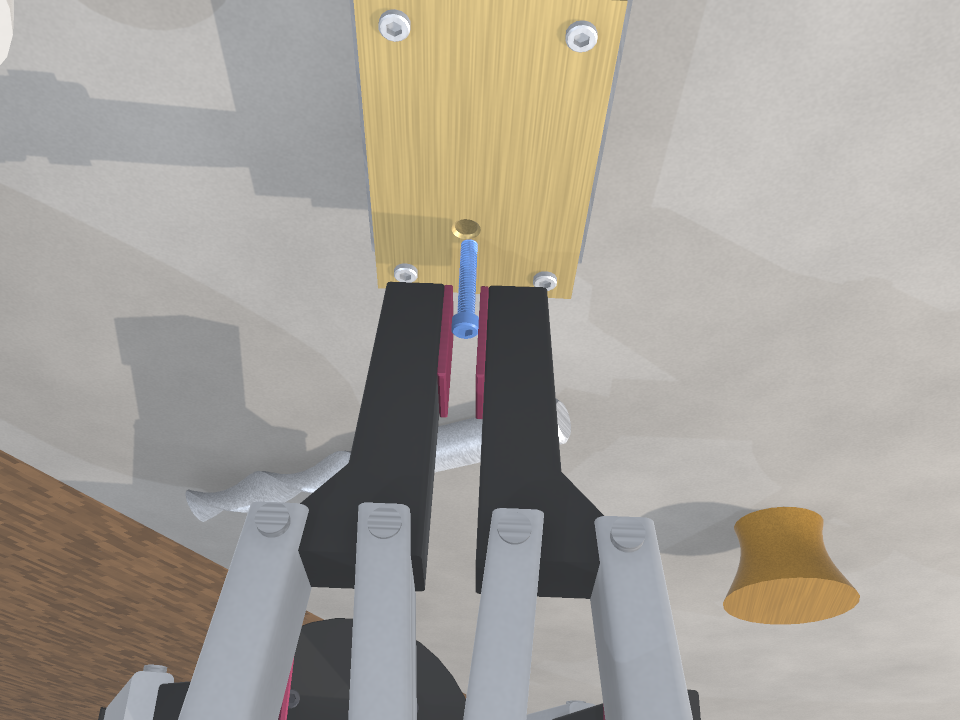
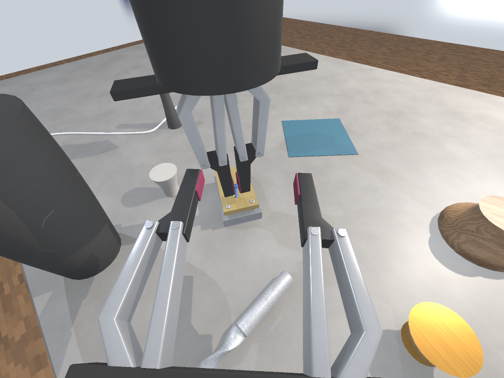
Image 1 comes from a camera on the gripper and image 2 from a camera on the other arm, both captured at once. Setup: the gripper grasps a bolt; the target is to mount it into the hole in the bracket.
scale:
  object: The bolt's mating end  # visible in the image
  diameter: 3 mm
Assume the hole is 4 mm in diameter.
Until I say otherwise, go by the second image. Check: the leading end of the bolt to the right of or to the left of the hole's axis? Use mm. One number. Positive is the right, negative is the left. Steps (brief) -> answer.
Leading end at (236, 196), hole at (235, 196)
Gap along the axis ≈ 1.5 mm
Pushed straight in, it lands at (236, 197)
Its miss has a component of 0.8 px to the right
Scale that way ≈ 0.94 px/mm
Offset = 0.8 / 0.94 = 0.9 mm
Answer: 0.9
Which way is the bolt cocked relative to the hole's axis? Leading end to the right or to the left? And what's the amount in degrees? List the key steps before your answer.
Leading end at (236, 196)
10 mm back along its center line: (236, 190)
If it were straight, that would be at (235, 190)
The difference has a component of 0.2 px to the right
At about 0.98 px/mm, that's 0.2 / 0.98 = 0.2 mm
Its back end leans asin(0.2 / 10) = 1° that way, so its leading end points to the left
Answer: 1° left
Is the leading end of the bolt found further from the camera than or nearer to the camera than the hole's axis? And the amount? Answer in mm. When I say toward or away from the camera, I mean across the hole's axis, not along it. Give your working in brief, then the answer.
The second image: leading end at (236, 196), hole at (235, 196)
The first image: leading end at (469, 244), hole at (466, 229)
Let g be the gap along the axis, d the offset away from the second image's camera, and s the offset to the right in the second image
s ≈ 0.9 mm
In the second image it looks -0.6 mm out along the axis: 0.65 g + 0.76 d = -0.6
In the first image it looks 2.5 mm out along the axis: 0.73 g - 0.68 d + 0.05 s = 2.5
Solving: g = 1.5 mm, d = -2.0 mm
Answer: 2.0 mm nearer
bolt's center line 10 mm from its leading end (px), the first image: (467, 290)
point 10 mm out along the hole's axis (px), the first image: (463, 273)
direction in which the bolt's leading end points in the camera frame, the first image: [0.03, -0.85, 0.53]
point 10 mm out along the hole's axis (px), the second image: (235, 189)
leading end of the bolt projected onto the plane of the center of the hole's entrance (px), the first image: (469, 238)
